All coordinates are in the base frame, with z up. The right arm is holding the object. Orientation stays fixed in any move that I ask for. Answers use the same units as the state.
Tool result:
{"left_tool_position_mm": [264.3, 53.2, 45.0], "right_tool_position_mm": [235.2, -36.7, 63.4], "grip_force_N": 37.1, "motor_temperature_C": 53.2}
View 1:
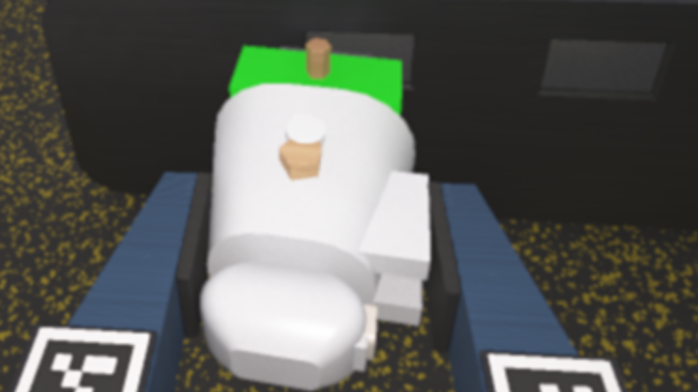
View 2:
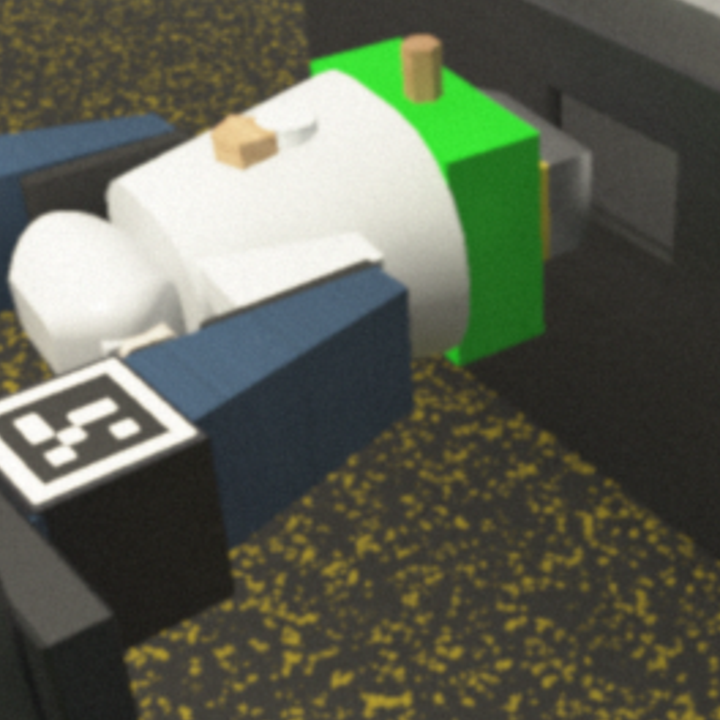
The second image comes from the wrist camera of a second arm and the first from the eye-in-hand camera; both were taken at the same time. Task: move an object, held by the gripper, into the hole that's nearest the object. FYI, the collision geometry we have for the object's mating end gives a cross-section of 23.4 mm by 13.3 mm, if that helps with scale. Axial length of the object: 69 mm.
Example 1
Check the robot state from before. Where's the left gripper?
[264.3, 53.2, 45.0]
